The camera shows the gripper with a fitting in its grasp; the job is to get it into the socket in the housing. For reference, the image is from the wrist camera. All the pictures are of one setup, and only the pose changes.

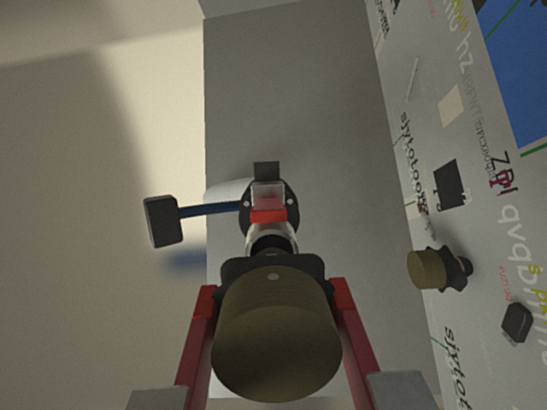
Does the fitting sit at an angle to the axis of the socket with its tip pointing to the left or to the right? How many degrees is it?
0°

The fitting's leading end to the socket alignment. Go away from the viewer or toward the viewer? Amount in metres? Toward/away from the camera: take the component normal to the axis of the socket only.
0.0000 m

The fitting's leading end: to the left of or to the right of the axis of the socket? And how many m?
0.0000 m

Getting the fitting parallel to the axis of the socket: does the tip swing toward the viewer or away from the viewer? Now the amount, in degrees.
0°

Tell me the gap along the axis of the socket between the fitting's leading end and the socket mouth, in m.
0.0095 m

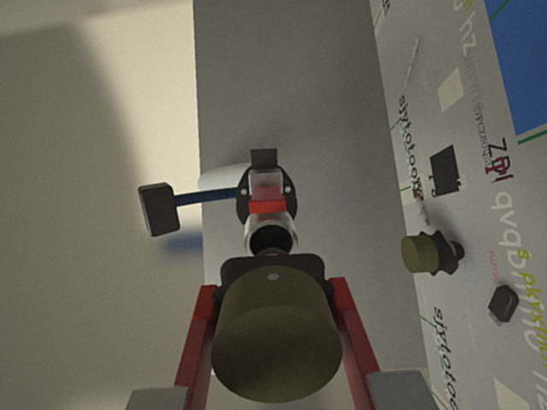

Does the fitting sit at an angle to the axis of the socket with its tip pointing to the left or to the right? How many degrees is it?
right, 1°

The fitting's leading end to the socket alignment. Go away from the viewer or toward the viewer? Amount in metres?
toward, 0.0050 m

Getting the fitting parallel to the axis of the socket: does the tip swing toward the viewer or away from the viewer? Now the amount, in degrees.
toward, 4°

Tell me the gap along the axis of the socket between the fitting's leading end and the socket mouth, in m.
0.0126 m

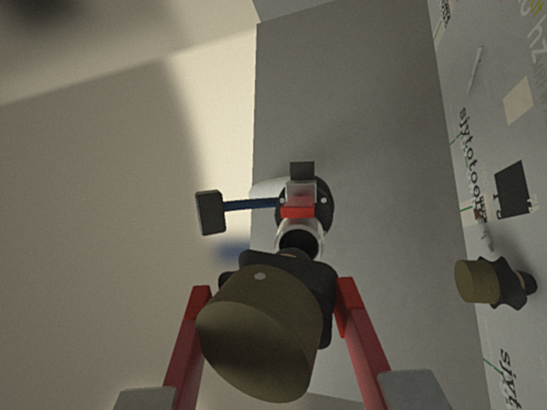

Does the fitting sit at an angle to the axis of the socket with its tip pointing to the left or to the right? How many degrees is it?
right, 12°

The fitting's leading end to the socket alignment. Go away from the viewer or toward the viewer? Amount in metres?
away, 0.0039 m

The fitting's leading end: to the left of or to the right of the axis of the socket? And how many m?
left, 0.0008 m

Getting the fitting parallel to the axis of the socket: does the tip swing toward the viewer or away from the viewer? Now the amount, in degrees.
away, 2°

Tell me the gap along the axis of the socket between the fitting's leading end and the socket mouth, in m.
0.0255 m

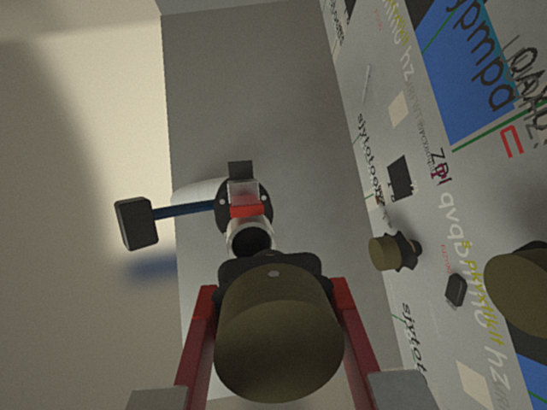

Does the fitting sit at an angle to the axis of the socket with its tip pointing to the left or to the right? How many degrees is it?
right, 5°

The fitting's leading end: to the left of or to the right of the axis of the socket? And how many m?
right, 0.0079 m

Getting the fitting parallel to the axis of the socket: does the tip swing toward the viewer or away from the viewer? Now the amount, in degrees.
toward, 3°

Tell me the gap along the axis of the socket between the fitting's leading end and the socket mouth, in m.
0.0259 m

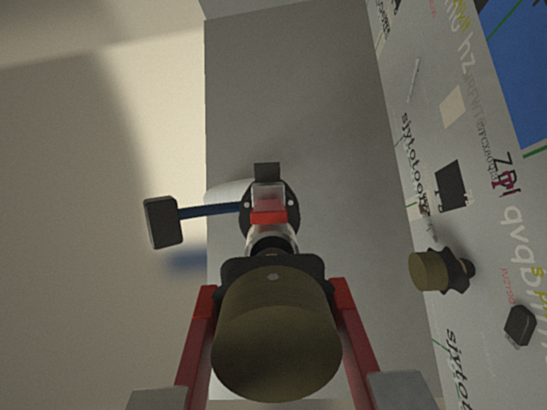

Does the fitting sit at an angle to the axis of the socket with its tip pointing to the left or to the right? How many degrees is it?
0°

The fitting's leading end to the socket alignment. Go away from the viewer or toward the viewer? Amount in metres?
away, 0.0003 m

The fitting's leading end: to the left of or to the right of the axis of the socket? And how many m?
left, 0.0001 m

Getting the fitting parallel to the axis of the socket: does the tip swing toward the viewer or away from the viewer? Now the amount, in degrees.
0°

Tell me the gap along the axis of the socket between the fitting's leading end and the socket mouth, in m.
0.0078 m

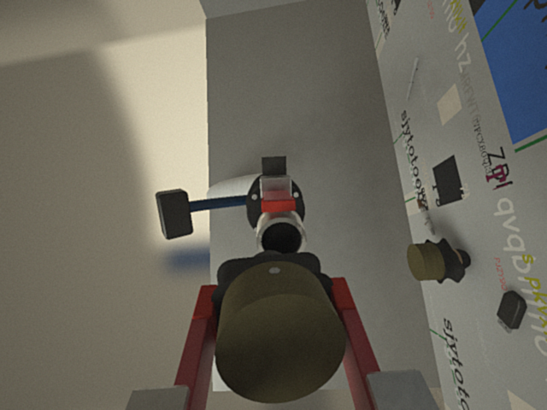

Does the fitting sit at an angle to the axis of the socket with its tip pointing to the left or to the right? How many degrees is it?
left, 5°

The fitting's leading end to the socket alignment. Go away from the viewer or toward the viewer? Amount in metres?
toward, 0.0042 m

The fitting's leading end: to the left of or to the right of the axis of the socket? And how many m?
left, 0.0103 m

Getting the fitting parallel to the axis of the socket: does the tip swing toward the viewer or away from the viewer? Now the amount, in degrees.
toward, 5°

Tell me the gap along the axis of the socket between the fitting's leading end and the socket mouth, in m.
0.0222 m

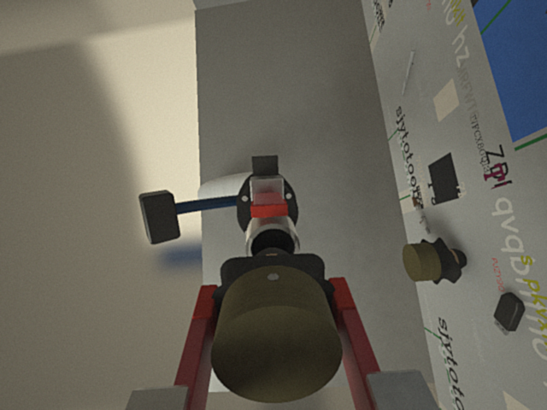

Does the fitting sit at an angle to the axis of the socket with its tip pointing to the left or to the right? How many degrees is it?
right, 1°

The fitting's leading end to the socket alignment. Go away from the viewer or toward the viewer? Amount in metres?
toward, 0.0034 m

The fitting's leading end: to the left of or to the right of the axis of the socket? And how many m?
left, 0.0013 m

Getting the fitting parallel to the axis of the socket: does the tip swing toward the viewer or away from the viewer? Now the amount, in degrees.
toward, 1°

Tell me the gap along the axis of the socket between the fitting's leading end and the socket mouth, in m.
0.0101 m

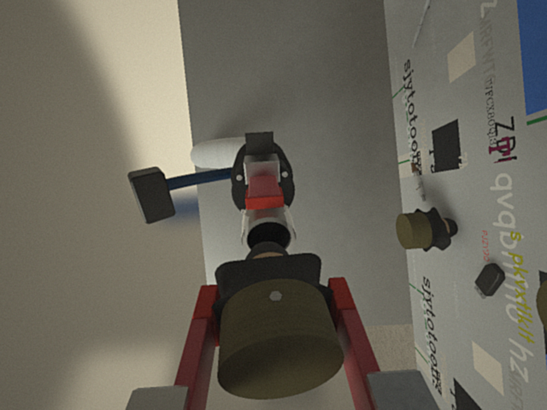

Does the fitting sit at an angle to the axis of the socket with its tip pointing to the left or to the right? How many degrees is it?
left, 2°

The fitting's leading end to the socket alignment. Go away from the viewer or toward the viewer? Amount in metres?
toward, 0.0002 m

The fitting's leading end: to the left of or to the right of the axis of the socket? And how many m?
left, 0.0023 m

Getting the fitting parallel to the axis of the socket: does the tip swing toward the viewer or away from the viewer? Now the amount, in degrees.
0°

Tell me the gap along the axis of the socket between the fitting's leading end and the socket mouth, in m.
0.0129 m
